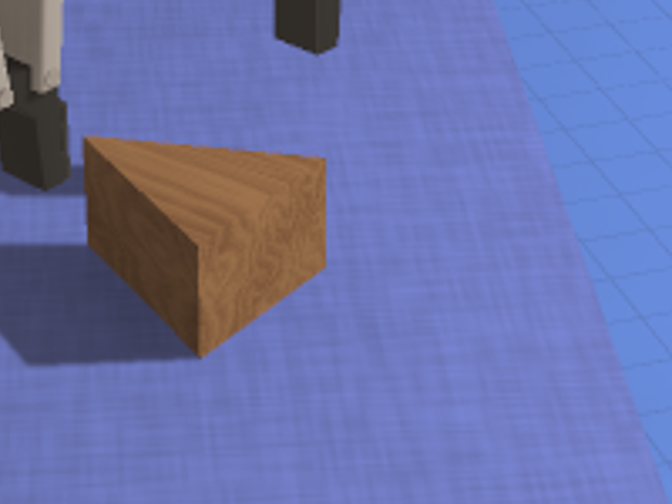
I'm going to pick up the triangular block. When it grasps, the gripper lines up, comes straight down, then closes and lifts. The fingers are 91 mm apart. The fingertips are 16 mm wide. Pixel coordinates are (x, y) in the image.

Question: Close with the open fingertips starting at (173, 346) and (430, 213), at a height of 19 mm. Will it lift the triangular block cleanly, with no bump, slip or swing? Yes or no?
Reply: No
